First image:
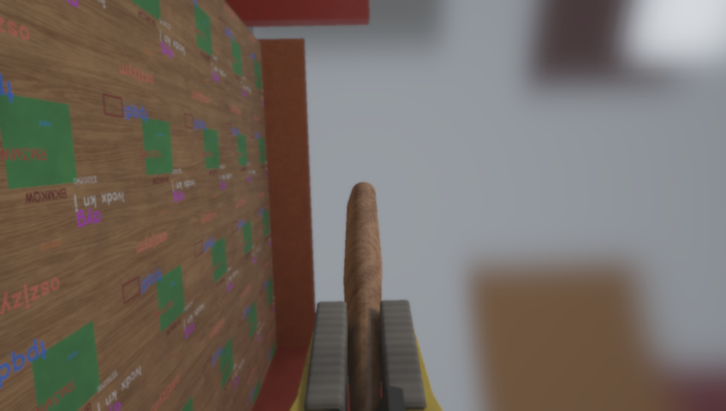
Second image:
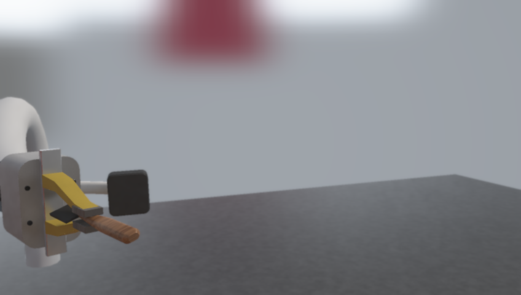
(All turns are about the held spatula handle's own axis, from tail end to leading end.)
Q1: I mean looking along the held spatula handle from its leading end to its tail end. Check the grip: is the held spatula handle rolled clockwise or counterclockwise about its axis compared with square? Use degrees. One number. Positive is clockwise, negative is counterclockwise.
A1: -18
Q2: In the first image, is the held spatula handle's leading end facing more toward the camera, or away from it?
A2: away
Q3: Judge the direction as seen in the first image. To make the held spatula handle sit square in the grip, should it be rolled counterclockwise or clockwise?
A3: counterclockwise
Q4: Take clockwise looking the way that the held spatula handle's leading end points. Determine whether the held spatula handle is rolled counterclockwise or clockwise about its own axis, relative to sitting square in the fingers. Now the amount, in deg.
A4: clockwise, 18 deg
